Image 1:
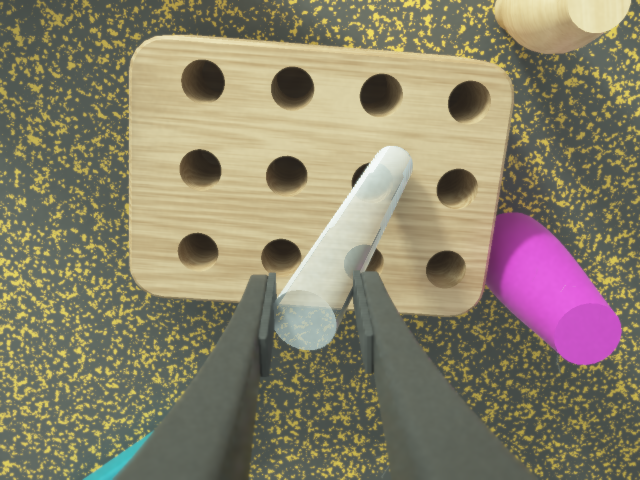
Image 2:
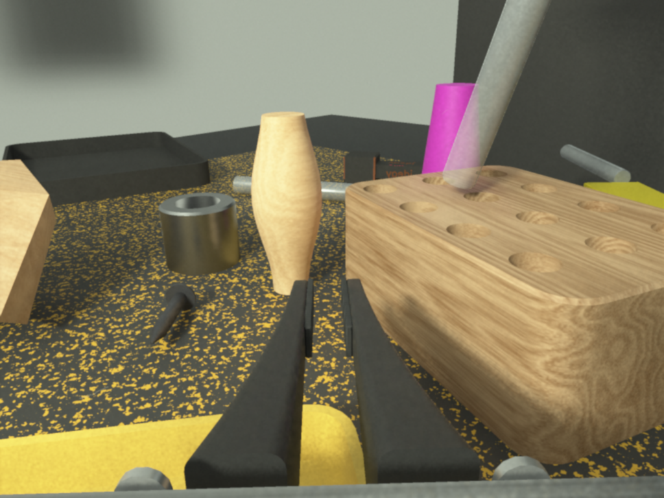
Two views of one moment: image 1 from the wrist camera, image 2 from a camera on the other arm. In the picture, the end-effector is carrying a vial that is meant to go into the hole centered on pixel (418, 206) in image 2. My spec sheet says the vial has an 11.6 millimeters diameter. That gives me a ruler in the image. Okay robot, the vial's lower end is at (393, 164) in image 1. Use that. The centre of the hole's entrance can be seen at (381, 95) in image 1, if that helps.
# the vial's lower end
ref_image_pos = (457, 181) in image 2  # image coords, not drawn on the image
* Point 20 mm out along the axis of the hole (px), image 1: (389, 102)
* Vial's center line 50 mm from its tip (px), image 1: (356, 229)
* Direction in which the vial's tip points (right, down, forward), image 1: [0.27, -0.39, 0.88]
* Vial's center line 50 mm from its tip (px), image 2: (518, 27)
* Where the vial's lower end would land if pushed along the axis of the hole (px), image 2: (456, 195)
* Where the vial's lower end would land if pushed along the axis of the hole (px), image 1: (391, 161)

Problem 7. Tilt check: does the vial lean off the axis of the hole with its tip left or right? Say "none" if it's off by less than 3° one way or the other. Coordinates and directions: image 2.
Left

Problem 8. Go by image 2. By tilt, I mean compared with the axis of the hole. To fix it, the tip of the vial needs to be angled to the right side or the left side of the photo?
It needs to be angled to the right side.

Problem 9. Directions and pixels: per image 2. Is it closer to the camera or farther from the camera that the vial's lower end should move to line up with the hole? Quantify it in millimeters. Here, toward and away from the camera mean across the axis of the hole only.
Closer, 14.9 mm

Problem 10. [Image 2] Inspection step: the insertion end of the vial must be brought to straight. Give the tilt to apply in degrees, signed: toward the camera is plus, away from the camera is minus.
8.2°

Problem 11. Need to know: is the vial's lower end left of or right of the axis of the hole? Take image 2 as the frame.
Right

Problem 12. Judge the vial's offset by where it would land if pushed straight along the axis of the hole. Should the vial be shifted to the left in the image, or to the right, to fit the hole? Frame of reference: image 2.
It should be shifted to the left.

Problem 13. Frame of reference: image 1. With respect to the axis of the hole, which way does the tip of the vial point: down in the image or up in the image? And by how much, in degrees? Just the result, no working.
Up, 6.5°

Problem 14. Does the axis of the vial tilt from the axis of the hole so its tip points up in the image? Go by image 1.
Yes
